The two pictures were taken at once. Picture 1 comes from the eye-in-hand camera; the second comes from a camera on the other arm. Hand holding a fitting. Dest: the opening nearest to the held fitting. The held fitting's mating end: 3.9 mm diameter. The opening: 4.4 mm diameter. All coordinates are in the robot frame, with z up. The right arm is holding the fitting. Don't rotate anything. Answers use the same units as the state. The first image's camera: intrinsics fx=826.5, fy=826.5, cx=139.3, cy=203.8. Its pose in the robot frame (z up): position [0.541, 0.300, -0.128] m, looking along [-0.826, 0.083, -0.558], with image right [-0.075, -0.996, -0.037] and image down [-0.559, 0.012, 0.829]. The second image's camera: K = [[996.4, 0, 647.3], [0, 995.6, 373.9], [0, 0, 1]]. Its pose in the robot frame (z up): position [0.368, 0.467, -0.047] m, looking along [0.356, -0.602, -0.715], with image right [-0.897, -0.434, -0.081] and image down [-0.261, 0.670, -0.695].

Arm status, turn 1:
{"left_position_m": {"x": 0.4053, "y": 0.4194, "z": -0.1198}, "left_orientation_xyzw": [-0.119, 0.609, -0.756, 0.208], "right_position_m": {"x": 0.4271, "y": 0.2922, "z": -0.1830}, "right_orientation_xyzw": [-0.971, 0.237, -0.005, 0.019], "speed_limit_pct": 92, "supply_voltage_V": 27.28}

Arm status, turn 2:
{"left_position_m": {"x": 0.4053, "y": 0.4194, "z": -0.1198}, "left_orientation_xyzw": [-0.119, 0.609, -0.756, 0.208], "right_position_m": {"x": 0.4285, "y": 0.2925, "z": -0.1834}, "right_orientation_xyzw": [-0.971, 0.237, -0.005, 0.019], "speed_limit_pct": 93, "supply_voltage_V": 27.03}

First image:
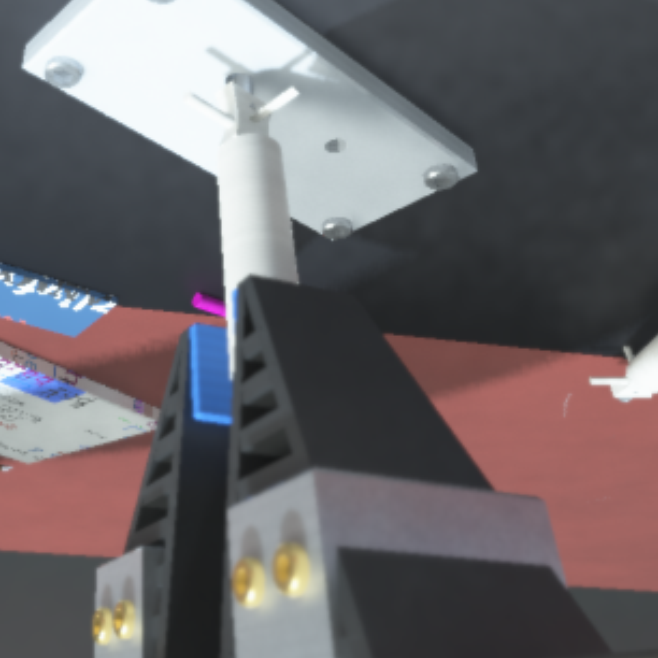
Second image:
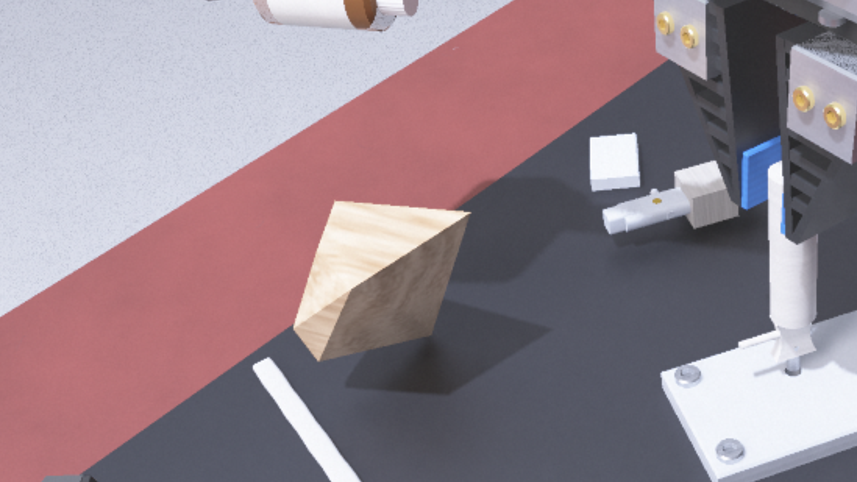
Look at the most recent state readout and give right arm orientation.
[-0.971, 0.237, -0.005, 0.019]
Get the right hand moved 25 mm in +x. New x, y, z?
{"x": 0.4535, "y": 0.2925, "z": -0.1834}
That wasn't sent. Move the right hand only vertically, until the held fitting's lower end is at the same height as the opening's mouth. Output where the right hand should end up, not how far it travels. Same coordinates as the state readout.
{"x": 0.4285, "y": 0.2925, "z": -0.1836}
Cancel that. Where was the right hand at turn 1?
{"x": 0.4271, "y": 0.2922, "z": -0.1830}
